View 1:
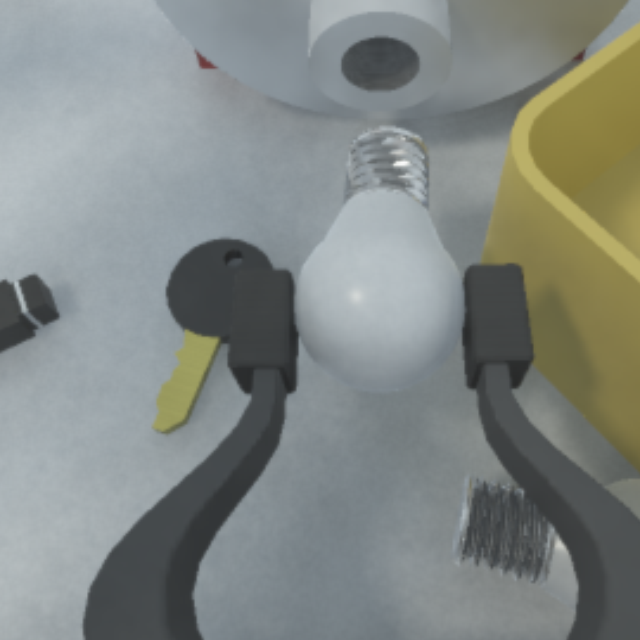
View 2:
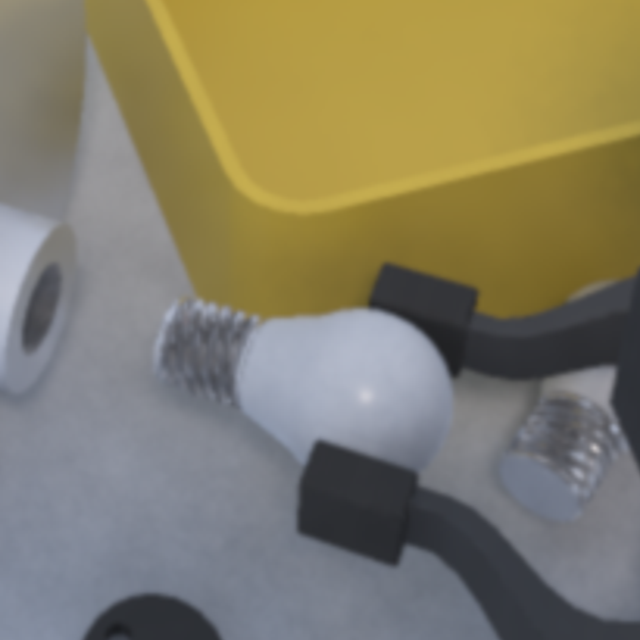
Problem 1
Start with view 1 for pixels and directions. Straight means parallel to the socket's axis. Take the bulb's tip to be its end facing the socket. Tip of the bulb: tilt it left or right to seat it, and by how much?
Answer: Left by 4°

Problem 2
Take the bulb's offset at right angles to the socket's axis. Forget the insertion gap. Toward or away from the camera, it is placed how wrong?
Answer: Too much toward the camera

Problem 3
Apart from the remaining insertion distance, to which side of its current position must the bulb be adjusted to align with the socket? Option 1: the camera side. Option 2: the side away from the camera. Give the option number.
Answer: 2

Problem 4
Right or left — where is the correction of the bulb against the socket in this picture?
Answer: Left

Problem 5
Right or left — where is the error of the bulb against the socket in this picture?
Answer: Right

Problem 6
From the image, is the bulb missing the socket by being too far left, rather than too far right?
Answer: No

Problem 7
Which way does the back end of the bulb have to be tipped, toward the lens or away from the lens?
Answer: Away from the lens

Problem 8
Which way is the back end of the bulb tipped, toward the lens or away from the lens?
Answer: Toward the lens
